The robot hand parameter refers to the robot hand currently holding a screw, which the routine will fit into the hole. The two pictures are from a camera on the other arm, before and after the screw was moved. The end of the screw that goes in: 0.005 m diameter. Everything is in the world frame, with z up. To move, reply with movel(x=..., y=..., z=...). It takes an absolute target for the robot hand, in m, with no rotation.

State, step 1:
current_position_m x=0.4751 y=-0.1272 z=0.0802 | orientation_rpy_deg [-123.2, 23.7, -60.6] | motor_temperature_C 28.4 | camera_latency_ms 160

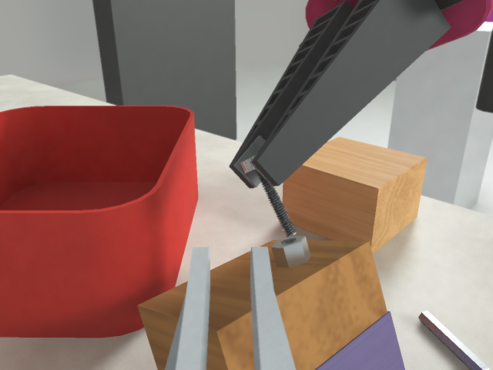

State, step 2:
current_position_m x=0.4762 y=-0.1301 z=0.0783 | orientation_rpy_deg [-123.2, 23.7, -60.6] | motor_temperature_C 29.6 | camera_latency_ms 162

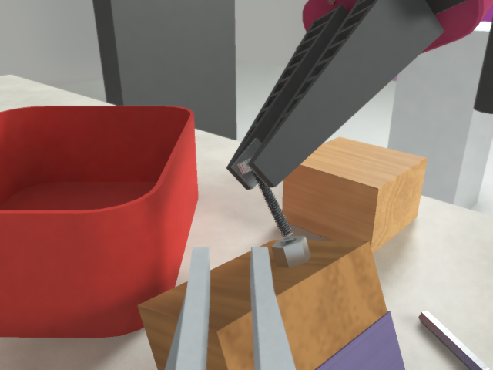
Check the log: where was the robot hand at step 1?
x=0.4751 y=-0.1272 z=0.0802
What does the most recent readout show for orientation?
[-123.2, 23.7, -60.6]
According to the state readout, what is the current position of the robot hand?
x=0.4762 y=-0.1301 z=0.0783
